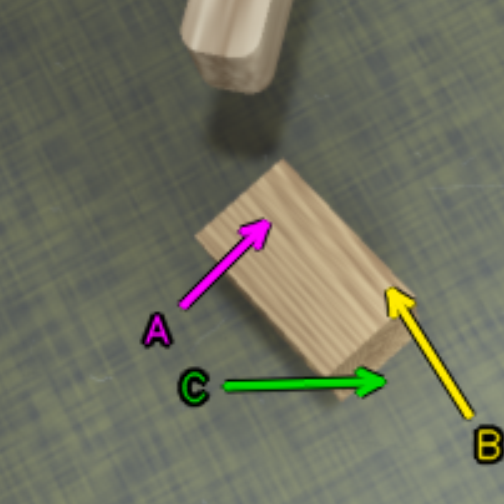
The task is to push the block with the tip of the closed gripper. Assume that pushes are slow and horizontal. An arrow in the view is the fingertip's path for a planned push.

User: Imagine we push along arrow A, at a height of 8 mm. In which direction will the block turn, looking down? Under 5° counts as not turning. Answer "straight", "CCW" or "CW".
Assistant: CW
